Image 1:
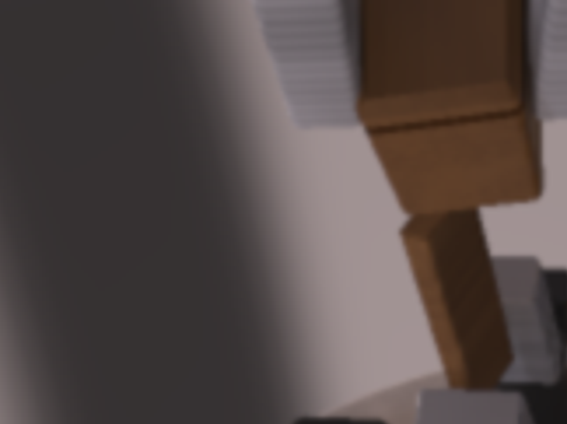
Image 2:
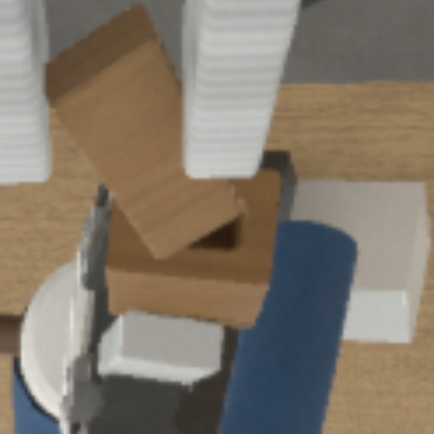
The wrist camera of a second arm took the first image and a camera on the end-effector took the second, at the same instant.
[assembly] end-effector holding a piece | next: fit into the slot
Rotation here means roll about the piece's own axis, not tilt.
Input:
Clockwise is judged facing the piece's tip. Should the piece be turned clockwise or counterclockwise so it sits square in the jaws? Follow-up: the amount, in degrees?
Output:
counterclockwise, 21.2°
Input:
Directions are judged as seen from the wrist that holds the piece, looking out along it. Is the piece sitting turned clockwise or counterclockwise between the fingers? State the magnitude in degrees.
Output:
counterclockwise, 21.2°
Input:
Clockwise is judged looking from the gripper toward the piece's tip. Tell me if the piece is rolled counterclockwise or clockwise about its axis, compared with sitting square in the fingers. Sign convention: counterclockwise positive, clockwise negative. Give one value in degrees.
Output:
21.2
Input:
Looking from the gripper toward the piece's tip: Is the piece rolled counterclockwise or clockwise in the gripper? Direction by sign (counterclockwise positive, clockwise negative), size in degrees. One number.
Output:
21.2
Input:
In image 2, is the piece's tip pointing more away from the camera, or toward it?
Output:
away
